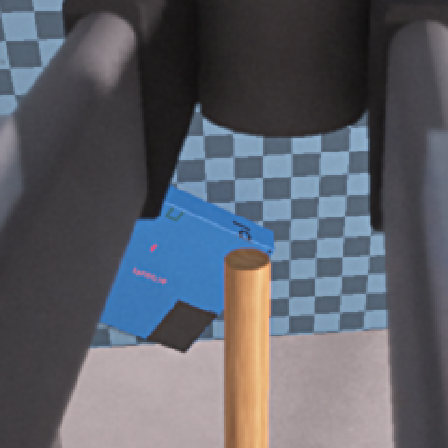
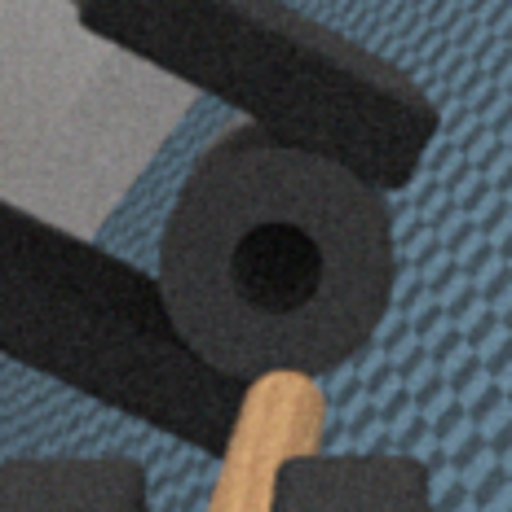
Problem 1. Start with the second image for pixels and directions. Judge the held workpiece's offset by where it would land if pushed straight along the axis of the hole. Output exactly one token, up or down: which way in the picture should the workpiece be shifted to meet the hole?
up
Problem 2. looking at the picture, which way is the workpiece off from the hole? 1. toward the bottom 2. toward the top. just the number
1
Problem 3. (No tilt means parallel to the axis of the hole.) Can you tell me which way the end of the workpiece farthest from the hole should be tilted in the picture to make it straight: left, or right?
Right
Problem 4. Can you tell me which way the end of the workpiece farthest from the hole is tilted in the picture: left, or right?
Left
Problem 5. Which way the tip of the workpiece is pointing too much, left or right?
It points too much to the right.
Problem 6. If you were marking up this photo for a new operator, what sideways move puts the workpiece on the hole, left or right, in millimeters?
Left, 2 mm
